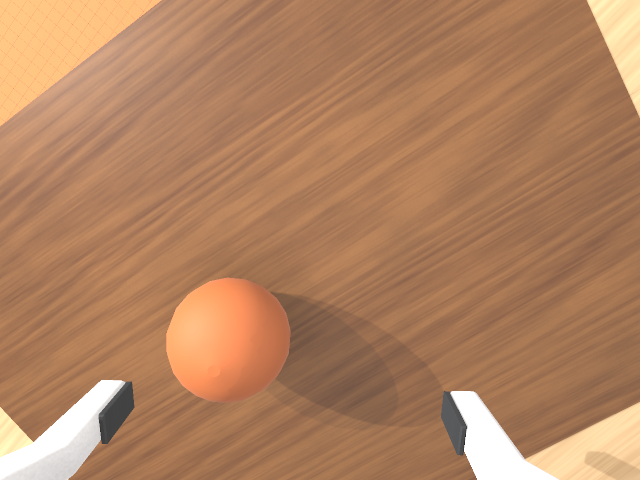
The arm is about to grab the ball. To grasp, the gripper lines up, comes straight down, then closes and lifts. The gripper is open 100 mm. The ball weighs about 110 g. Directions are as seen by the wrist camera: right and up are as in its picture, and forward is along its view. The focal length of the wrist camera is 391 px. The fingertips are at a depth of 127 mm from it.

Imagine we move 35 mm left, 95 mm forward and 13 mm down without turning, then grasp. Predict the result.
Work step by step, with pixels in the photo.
Open fingertips: (152, 350) and (328, 356)
Their height above the table: 42 mm
Way in: clear.
The fingers overlap it by 28 mm from their tips.
Width at the pads: 66 mm
Once gripped, the pads press on it about 10° from head-on.
Weight: about 110 g
Center of mass: (230, 337), 6 mm horizontally from the middle of where it's gripped
The pads can hold that.
Answer: It's held firmly, and lifts cleanly.
